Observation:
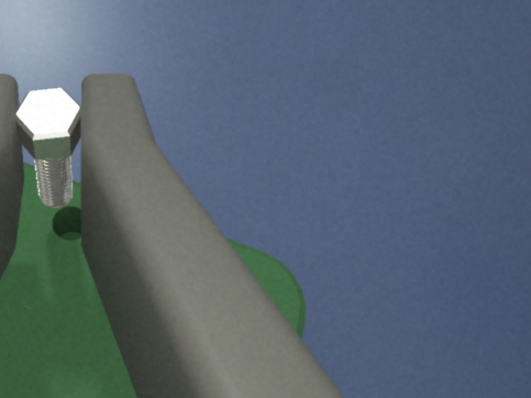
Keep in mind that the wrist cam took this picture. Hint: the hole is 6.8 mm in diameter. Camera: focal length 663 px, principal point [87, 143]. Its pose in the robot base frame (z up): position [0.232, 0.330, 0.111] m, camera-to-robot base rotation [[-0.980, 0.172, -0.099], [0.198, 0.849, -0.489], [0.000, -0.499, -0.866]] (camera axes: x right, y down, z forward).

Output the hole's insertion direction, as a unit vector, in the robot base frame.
[0.00, 0.00, -1.00]

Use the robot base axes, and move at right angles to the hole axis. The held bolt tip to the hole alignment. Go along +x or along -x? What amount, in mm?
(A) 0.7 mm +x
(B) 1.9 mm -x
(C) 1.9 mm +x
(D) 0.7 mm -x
B

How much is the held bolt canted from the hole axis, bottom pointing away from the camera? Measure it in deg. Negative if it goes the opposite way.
-6

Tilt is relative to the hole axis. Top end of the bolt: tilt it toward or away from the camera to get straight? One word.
toward

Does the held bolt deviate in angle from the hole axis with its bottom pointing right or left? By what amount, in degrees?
0°

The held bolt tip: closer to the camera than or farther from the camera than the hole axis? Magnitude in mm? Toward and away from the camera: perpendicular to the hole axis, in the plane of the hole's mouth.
2.9 mm farther

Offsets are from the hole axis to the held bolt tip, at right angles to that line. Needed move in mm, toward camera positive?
2.9 mm

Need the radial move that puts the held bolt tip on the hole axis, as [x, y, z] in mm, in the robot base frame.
[-1.9, 3.1, 0.0]

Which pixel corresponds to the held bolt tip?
[56, 194]

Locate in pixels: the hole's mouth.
[70, 223]

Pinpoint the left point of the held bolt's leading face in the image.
[39, 196]

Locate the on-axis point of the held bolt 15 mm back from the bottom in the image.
[51, 144]

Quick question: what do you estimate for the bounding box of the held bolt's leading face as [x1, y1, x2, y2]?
[39, 181, 72, 208]

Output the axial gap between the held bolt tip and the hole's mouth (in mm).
6.5

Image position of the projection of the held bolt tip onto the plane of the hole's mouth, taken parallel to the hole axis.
[57, 209]

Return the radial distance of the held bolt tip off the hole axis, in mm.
3.6

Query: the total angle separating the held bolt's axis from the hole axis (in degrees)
6
